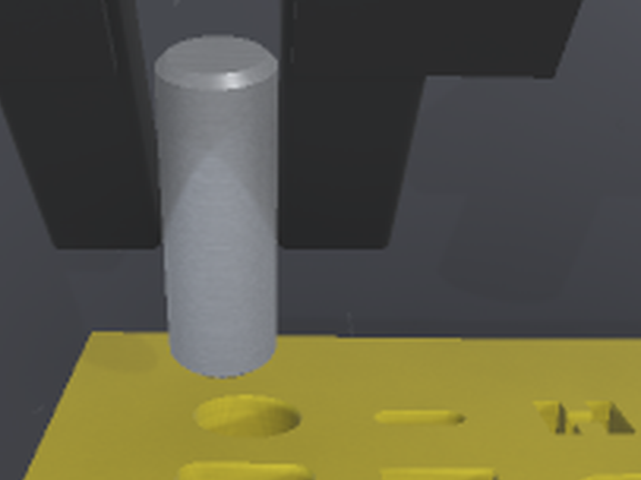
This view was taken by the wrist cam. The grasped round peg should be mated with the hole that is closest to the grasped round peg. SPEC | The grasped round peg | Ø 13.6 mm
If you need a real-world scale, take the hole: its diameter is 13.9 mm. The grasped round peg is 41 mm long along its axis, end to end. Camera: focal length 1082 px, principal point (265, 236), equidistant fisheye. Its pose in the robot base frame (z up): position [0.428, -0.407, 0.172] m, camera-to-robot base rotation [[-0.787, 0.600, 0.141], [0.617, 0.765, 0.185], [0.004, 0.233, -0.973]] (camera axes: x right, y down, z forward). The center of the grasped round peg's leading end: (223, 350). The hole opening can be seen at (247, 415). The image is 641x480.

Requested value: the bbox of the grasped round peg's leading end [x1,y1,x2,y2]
[180, 325, 266, 378]

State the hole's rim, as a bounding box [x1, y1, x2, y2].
[193, 395, 302, 437]

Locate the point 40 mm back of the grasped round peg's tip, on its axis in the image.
(215, 59)

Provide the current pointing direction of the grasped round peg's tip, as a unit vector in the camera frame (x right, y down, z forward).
[0.00, 0.85, 0.53]

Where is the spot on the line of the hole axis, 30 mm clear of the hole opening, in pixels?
(252, 182)

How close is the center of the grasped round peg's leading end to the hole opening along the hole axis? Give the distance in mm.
7 mm

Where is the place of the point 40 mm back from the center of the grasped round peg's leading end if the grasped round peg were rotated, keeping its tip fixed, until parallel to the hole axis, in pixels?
(227, 35)

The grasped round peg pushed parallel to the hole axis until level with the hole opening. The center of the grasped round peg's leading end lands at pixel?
(222, 402)

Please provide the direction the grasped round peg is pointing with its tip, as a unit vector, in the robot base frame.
[0.58, 0.75, -0.31]

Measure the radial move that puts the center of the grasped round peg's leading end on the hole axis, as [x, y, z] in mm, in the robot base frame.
[-2.6, 2.1, 4.1]

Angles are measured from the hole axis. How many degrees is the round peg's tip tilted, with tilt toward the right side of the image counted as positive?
2°

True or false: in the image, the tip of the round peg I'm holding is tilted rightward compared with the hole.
True

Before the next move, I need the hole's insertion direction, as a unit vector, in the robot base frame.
[0.63, 0.77, 0.00]

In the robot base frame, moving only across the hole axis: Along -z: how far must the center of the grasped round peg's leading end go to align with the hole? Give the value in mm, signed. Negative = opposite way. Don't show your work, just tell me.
-4

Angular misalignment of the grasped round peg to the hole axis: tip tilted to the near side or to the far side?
Far side

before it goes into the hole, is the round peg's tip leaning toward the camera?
no

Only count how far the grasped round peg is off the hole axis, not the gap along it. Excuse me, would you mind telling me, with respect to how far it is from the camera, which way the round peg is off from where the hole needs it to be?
Too far from the camera

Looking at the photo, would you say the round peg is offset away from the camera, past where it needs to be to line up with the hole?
Yes
